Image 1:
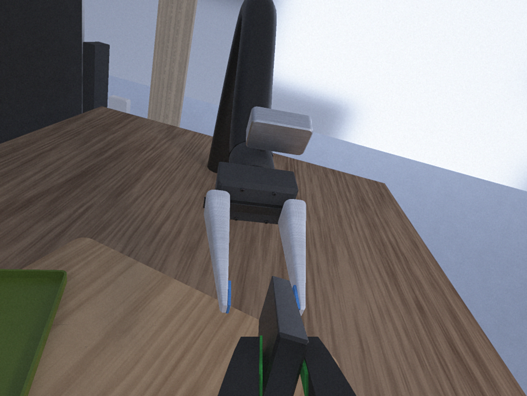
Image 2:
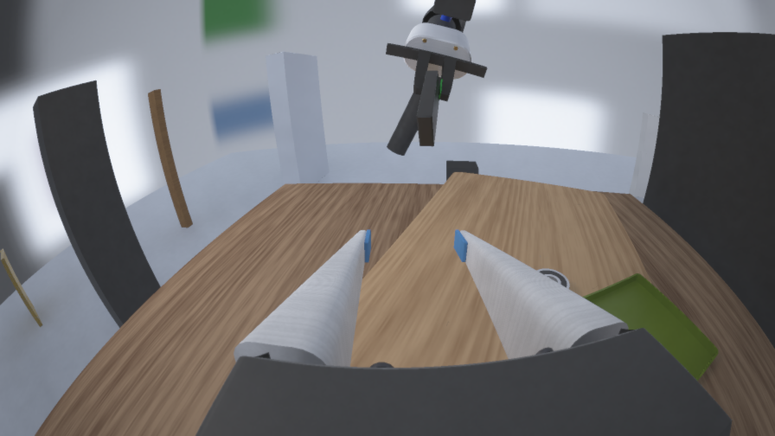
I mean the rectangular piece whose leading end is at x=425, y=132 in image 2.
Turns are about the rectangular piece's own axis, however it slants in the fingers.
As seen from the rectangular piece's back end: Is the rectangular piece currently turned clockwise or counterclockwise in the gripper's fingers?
Clockwise
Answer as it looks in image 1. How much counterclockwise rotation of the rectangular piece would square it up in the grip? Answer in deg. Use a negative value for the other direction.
16
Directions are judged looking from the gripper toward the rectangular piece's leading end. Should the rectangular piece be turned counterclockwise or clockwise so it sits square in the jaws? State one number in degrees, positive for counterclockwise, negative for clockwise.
16
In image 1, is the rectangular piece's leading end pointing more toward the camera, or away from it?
Away
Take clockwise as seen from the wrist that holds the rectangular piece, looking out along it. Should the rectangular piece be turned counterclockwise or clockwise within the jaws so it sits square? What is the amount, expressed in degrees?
Counterclockwise, 16°
